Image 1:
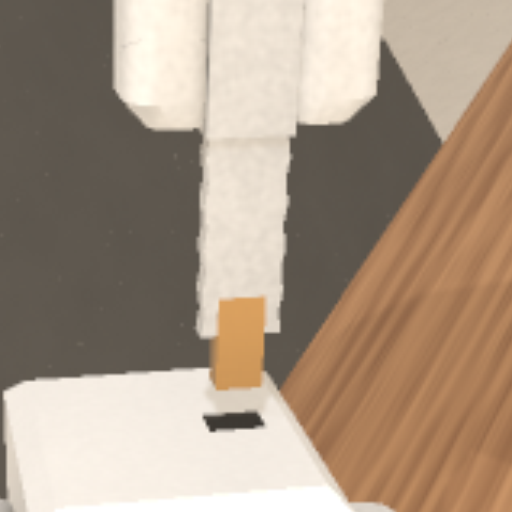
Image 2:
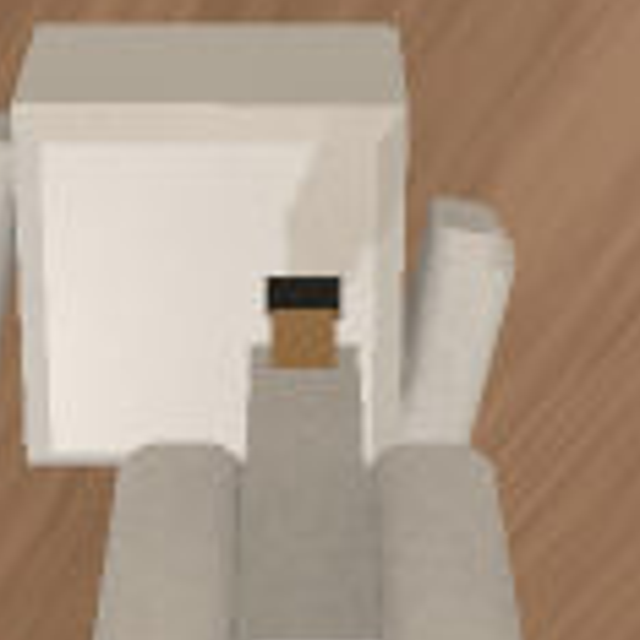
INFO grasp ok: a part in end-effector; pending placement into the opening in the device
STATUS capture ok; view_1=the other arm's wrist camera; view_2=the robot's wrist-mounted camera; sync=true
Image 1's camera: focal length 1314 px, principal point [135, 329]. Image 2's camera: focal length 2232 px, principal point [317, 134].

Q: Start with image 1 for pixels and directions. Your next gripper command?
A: It's lined up and straight, so push it straight in.
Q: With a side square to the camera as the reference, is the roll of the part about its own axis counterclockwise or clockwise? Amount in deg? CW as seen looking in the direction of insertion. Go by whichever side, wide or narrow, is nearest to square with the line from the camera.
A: Hard to tell from this view: somewhere between 13 degrees clockwise and 19 degrees counterclockwise. A closer look or another angle would help.
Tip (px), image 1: [235, 383]
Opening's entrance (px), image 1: [233, 421]
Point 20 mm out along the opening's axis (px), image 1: [244, 173]
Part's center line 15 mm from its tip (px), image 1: [243, 196]
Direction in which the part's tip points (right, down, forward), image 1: [-0.01, 0.92, 0.40]
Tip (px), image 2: [303, 322]
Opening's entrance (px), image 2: [303, 297]
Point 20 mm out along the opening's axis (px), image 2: [305, 470]
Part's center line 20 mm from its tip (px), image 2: [305, 504]
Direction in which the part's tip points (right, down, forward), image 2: [-0.01, -0.37, 0.93]
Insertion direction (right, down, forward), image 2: [-0.01, -0.37, 0.93]
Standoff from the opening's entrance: 3.2 mm
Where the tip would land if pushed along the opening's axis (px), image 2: [303, 297]
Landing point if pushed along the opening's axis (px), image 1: [233, 421]
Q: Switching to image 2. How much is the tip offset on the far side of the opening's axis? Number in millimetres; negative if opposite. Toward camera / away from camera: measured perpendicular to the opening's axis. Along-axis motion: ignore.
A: 0.0
